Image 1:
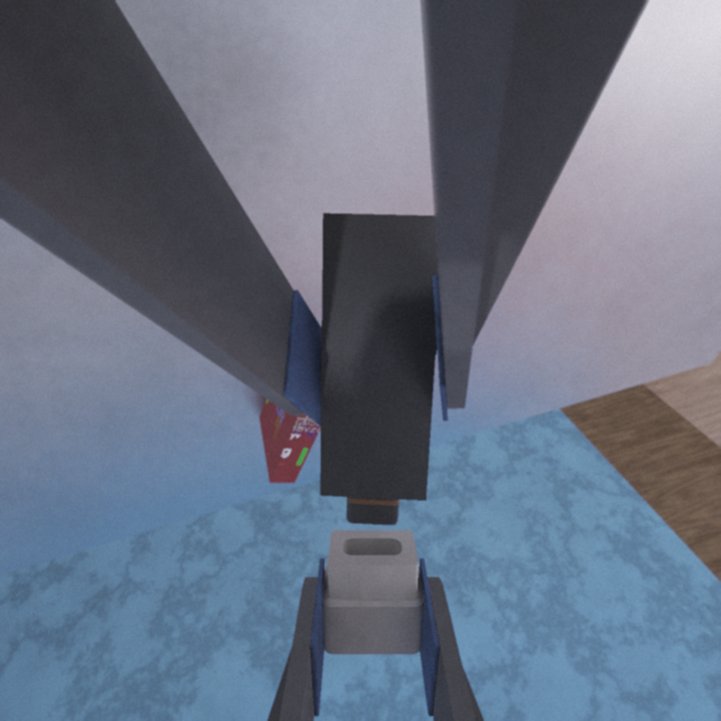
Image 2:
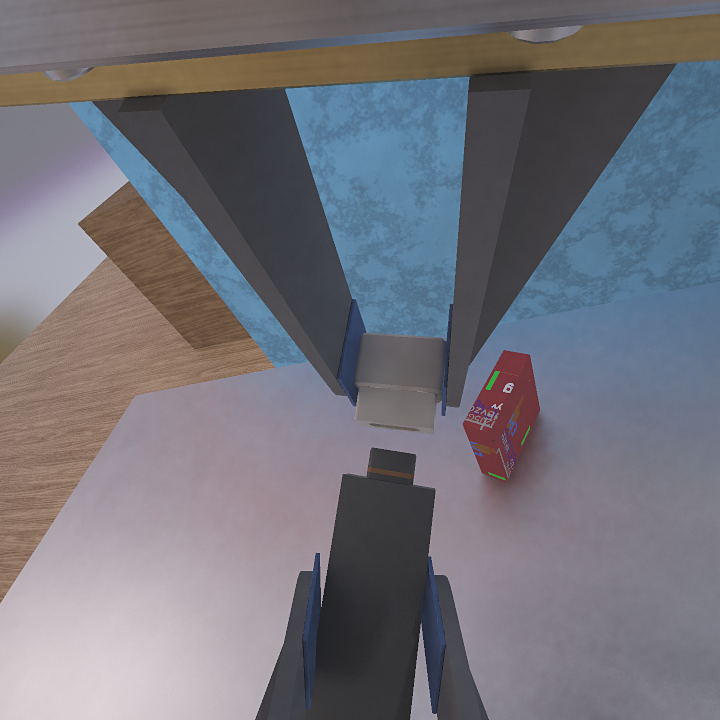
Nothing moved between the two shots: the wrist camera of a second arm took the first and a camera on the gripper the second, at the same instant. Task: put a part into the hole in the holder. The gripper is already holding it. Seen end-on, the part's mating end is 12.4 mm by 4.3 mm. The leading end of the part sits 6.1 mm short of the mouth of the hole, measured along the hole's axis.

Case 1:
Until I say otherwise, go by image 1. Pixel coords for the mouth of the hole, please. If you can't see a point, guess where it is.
(372, 546)
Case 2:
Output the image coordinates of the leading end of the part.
(372, 519)
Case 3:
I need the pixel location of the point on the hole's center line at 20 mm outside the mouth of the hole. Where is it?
(373, 470)
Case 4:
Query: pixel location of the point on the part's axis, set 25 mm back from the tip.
(375, 420)
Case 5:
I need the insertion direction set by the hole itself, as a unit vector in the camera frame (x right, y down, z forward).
[0.00, 0.97, 0.24]
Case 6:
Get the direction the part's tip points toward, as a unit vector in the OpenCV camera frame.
[-0.03, 0.98, 0.19]
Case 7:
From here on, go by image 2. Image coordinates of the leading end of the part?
(393, 450)
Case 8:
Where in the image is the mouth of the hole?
(395, 427)
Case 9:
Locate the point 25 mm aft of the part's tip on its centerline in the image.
(380, 549)
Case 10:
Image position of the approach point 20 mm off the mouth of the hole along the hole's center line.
(386, 505)
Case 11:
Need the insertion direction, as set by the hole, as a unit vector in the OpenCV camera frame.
[0.14, -0.95, 0.27]
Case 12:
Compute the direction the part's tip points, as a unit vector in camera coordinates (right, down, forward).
[0.16, -0.96, 0.22]
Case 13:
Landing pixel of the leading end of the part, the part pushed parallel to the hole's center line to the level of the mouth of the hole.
(396, 428)
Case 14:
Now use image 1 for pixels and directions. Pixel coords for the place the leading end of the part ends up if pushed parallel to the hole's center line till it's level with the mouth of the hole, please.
(371, 541)
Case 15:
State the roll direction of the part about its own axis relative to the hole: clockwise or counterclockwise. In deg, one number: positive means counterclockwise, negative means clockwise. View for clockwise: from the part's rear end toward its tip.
-2
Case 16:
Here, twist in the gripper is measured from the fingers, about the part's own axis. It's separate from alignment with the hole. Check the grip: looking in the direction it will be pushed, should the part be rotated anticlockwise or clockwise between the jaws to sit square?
It should be rotated clockwise between the jaws.
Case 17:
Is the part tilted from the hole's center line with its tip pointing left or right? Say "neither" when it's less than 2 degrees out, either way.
neither
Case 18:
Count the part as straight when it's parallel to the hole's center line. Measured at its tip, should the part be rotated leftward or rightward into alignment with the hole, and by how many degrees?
Rightward, 2°
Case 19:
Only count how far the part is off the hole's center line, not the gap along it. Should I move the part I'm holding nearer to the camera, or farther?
I should move it nearer.
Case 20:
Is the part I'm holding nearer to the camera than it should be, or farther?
It's farther than it should be.
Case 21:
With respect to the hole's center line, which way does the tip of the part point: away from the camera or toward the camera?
toward
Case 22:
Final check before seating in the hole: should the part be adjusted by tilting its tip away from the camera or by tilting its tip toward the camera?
It should be adjusted by tilting its tip 3° away from the camera.
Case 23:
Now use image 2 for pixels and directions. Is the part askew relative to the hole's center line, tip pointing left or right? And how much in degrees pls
1 degree right
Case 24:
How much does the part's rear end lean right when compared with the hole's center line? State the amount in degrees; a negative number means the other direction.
-1
